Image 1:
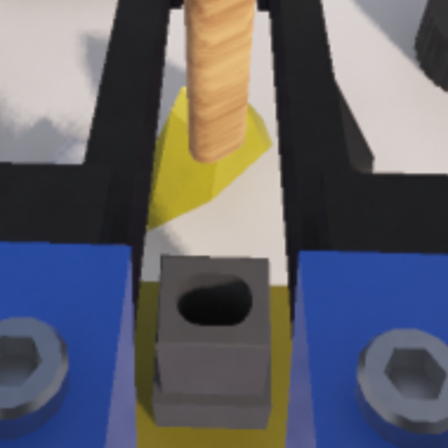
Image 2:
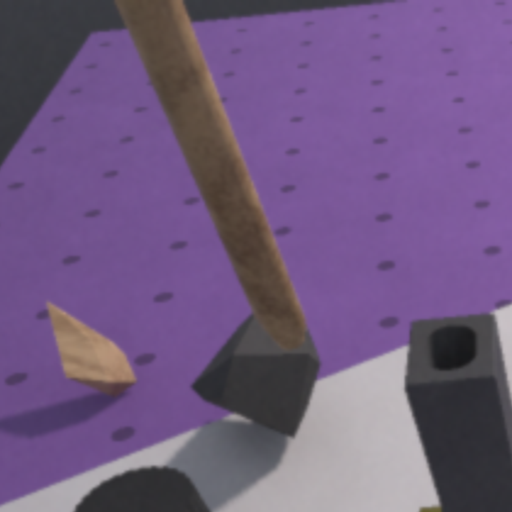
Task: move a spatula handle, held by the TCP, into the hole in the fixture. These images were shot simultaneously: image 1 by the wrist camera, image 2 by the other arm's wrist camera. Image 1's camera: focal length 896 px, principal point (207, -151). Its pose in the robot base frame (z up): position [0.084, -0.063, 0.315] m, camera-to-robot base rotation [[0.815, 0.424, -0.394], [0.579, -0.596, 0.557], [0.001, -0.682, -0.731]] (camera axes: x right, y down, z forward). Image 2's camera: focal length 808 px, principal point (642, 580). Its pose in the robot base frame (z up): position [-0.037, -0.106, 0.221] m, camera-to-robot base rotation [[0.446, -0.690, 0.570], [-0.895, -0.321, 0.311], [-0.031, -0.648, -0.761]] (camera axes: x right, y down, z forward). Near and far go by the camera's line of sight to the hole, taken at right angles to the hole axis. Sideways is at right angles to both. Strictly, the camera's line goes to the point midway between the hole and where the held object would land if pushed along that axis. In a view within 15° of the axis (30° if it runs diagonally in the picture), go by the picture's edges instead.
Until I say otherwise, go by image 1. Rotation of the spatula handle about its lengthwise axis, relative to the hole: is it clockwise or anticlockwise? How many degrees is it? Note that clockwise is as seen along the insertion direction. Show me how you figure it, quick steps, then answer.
Across its bottom, its midline runs from (201, 158) to (232, 142)
Matched to the hole, that would run from (199, 149) to (234, 150)
So it's rolled about 29° anticlockwise
Final answer: Anticlockwise, 29°
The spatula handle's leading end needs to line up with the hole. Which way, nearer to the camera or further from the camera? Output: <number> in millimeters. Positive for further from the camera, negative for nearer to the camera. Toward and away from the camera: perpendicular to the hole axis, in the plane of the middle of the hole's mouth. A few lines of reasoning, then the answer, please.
Image 1: bottom at (216, 150), hole at (214, 299)
Image 2: bottom at (288, 338), hole at (451, 346)
Let g be the gap along the axis, d the offset away from image 1's camera, and s the offset to the right in image 1
s ≈ -0.1 mm
In image 1 it looks 26.1 mm out along the axis: 0.28 g + 0.96 d = 26.1
In image 2 it looks 6.0 mm out along the axis: 0.85 g + 0.08 d + 0.52 s = 6.0
Solving: g = 4.7 mm, d = 25.8 mm
Final answer: -25.8
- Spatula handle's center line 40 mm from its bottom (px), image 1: (218, 44)
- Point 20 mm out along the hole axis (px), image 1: (215, 261)
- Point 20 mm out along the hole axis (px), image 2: (423, 233)
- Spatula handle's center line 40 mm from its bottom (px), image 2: (175, 66)
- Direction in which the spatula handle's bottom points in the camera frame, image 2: [0.03, 0.65, 0.76]
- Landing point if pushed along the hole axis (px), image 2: (298, 362)
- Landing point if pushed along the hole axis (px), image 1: (216, 160)
